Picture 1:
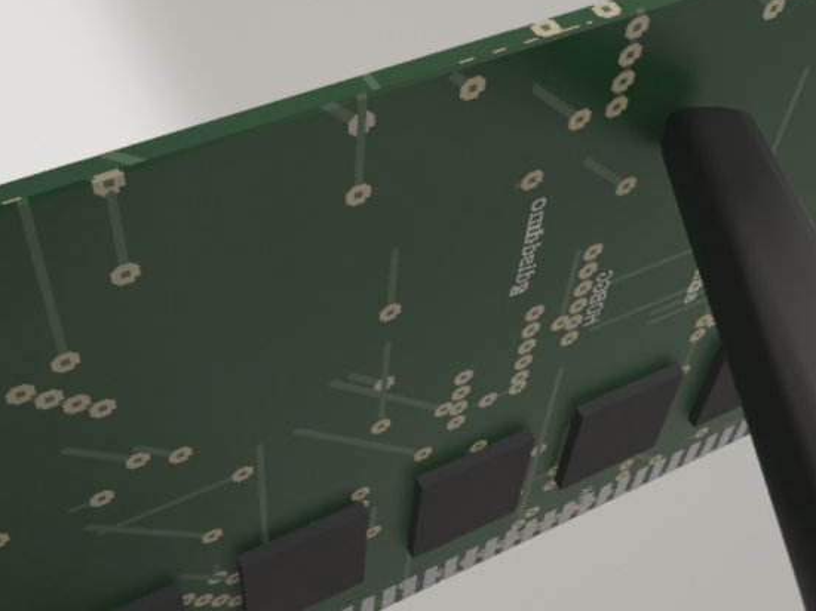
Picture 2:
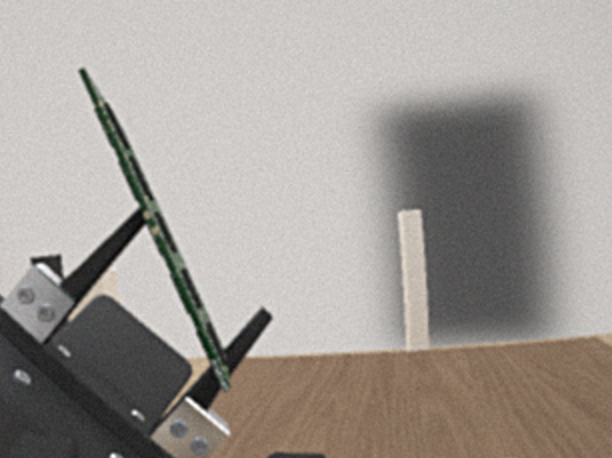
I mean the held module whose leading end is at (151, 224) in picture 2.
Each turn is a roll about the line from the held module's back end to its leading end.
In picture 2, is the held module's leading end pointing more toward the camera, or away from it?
toward
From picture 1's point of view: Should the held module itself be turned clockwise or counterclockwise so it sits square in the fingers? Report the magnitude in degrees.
25° clockwise
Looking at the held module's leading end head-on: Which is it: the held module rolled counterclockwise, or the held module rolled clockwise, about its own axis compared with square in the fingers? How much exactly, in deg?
25° clockwise
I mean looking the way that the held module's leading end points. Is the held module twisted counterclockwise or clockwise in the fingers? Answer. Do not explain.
counterclockwise
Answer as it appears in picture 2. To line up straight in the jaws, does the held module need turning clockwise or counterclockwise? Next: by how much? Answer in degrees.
25° counterclockwise
